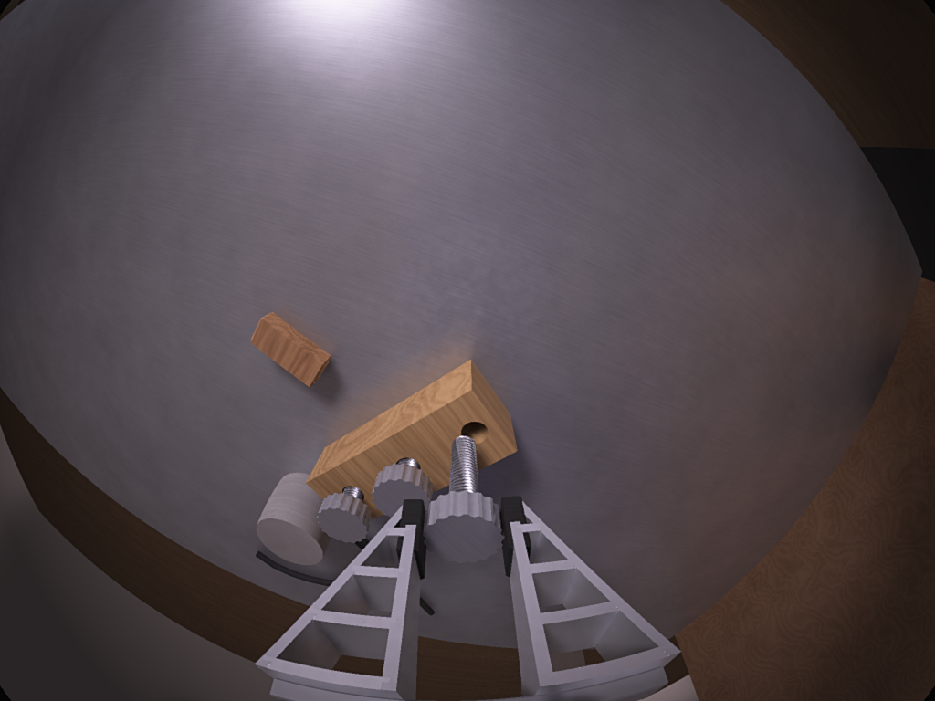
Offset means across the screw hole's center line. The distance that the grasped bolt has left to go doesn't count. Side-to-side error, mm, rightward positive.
-5.2 mm

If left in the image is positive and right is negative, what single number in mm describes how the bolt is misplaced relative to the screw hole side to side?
+5.2 mm

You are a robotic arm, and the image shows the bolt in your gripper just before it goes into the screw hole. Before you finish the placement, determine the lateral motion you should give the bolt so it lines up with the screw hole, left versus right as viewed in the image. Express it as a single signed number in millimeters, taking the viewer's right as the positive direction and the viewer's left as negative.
+5.2 mm

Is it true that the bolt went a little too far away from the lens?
Yes

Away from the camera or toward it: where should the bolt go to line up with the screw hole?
Toward it

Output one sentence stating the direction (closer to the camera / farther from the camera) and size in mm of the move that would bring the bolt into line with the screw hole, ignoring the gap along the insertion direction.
Move it 2.4 mm closer to the camera.
